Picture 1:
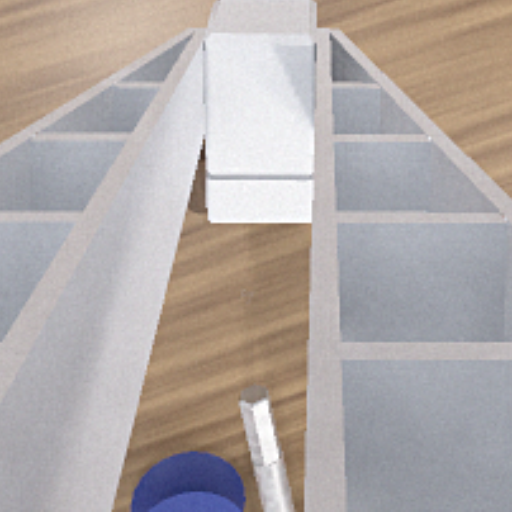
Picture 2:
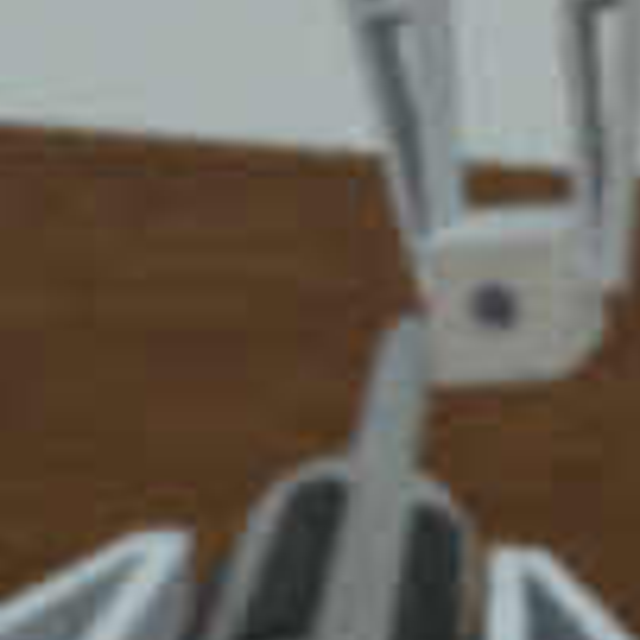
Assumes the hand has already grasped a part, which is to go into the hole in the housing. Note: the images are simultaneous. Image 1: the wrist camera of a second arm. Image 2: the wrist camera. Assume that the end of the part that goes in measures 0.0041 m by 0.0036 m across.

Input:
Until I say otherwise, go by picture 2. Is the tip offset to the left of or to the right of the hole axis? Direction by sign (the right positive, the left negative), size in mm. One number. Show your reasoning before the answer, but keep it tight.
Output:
Tip at (409, 339), hole at (493, 309)
Gap along the axis ≈ 28.0 mm
Pushed straight in, it lands at (475, 289)
Its miss has a component of 18.4 px to the left
Scale that way ≈ 11.02 px/mm
Offset = 18.4 / 11.02 = 1.7 mm
Answer: -1.7
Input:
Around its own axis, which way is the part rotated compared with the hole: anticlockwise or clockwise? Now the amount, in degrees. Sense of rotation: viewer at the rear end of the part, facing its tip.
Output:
Unclear from this view: somewhere between 22° clockwise and 11° anticlockwise. I'd look again from closer, or from another side.
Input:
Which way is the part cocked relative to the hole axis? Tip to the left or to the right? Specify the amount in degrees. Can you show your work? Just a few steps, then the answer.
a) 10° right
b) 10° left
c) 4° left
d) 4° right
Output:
Tip at (409, 339)
50 mm back along its center line: (376, 492)
If it were straight, that would be at (239, 469)
The difference has a component of 133.3 px to the right
At about 16.0 px/mm, that's 133.3 / 16.0 = 8.3 mm
Its rear end leans asin(8.3 / 50) = 10° that way, so its tip points to the left
Answer: b
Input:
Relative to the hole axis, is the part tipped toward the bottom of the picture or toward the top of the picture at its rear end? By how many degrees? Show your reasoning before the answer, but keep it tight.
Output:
Tip at (409, 339)
50 mm back along its center line: (376, 492)
If it were straight, that would be at (239, 469)
The difference has a component of 21.2 px toward the bottom of the picture
At about 16.11 px/mm, that's 21.2 / 16.11 = 1.3 mm
Its rear end leans asin(1.3 / 50) = 1° that way, so its tip points toward the top of the picture
Answer: 1° down
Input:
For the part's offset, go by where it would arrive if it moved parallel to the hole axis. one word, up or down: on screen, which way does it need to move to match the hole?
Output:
down
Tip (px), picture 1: (253, 394)
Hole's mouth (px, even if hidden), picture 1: (264, 194)
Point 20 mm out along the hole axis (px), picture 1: (265, 331)
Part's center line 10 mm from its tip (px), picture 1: (266, 453)
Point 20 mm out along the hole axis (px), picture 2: (450, 345)
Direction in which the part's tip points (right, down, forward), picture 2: [-0.03, -0.13, 0.99]
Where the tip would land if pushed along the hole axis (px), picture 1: (251, 203)
